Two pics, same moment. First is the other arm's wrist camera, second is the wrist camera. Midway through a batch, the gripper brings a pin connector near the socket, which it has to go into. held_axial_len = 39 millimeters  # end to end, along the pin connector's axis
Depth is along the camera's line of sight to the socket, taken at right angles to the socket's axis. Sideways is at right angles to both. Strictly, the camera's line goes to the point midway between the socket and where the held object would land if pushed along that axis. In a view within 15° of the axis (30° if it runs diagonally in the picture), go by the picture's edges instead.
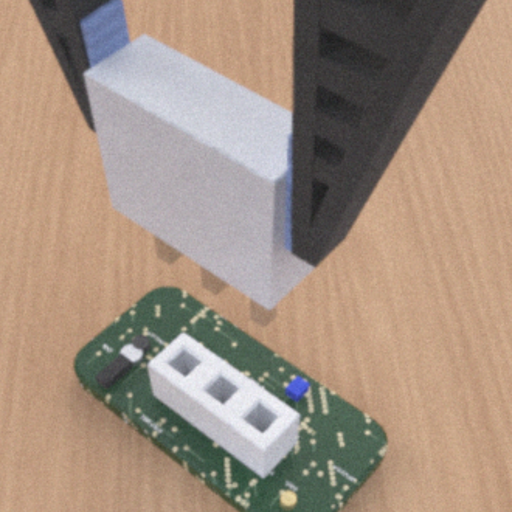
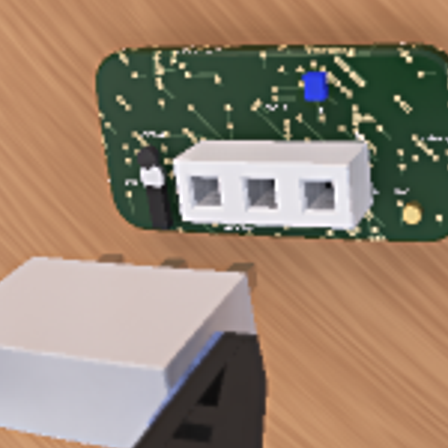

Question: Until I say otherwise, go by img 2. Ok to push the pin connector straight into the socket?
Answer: Yes. It's lined up and straight, so slide it straight in.
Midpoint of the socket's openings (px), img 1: [222, 388]
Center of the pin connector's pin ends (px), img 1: [215, 285]
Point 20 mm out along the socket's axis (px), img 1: [218, 335]
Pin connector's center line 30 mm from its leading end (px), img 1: [207, 154]
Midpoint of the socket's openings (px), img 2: [260, 194]
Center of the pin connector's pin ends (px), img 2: [178, 269]
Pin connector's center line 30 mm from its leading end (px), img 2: [84, 362]
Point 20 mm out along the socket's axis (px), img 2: [218, 235]
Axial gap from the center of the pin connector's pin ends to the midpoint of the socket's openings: 35 mm
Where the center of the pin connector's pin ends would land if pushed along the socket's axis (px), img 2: [257, 192]
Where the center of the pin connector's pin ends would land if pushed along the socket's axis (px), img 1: [221, 386]
